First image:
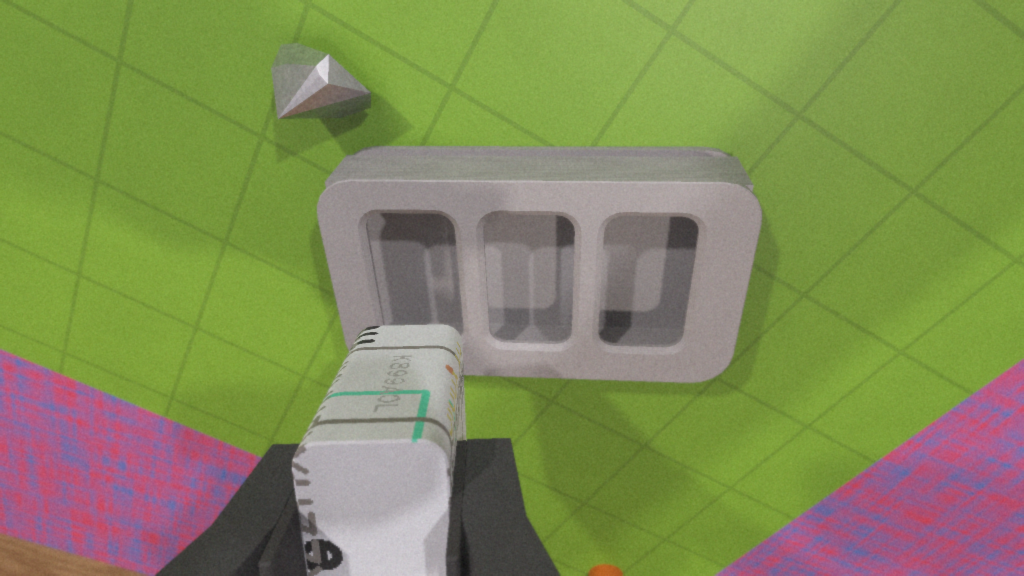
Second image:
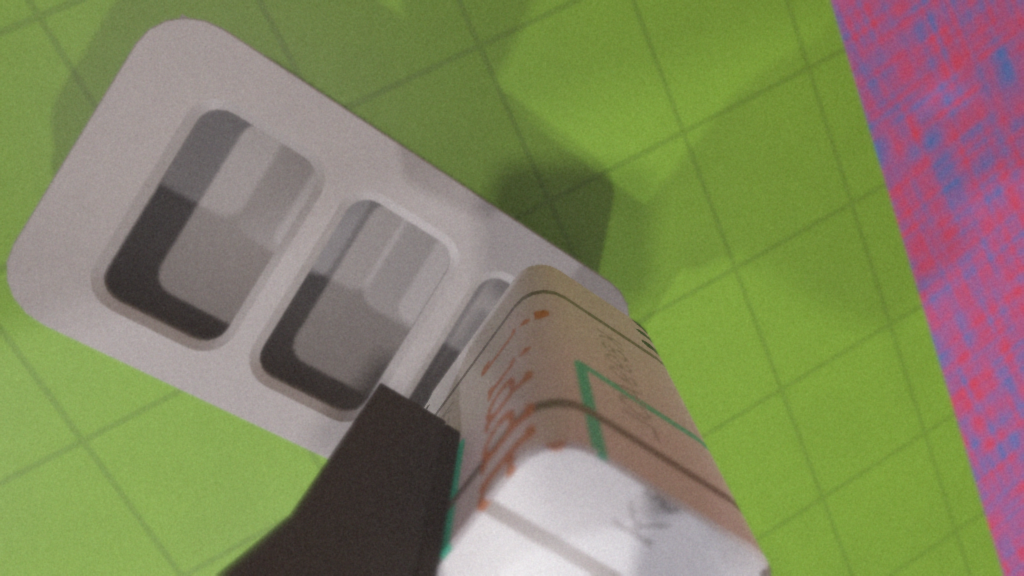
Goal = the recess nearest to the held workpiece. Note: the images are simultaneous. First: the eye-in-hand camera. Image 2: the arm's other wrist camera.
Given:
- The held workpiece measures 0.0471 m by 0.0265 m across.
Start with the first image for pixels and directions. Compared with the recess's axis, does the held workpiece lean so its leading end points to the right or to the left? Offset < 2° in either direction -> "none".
none
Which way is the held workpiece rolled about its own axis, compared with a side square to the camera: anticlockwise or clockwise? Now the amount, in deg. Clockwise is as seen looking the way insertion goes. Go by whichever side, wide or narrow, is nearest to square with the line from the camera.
Anticlockwise, 15°
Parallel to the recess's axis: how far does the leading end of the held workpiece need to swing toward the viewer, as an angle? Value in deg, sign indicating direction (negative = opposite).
17
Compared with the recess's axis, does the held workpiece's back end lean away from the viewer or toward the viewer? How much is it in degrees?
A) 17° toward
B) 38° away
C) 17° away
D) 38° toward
A
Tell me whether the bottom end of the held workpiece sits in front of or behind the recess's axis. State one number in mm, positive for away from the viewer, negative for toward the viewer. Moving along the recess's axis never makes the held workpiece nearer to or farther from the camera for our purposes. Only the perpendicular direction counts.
3.8
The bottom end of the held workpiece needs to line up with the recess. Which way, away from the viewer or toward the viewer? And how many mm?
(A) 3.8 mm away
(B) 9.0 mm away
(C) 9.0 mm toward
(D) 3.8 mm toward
D
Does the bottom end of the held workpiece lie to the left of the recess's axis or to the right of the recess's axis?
Right
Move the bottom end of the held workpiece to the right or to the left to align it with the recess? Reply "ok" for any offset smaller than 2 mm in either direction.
Left
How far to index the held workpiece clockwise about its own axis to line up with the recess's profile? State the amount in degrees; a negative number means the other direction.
-1
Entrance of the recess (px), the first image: (416, 283)
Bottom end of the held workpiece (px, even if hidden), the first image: (413, 409)
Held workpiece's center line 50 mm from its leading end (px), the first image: (381, 544)
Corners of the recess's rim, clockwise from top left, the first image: (361, 215), (452, 216), (464, 344), (384, 341)
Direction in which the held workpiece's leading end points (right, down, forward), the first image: [-0.03, -0.31, 0.95]
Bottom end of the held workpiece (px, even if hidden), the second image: (517, 401)
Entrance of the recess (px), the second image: (484, 379)
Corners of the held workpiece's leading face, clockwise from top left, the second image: (533, 255), (659, 339), (504, 527), (386, 459)
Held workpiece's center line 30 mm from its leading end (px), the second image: (517, 515)
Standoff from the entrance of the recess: 47.8 mm
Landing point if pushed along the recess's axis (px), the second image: (470, 337)
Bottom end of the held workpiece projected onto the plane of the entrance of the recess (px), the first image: (445, 303)
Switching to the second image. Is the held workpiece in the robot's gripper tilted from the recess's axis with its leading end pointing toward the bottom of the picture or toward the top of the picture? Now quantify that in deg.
Up, 9°
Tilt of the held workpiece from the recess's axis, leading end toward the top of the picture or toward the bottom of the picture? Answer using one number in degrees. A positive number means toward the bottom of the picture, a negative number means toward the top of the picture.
-9
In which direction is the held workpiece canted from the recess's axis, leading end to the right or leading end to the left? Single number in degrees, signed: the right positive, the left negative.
14
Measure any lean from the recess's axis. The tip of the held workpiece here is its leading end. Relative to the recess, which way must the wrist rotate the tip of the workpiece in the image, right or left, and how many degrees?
Left, 14 degrees
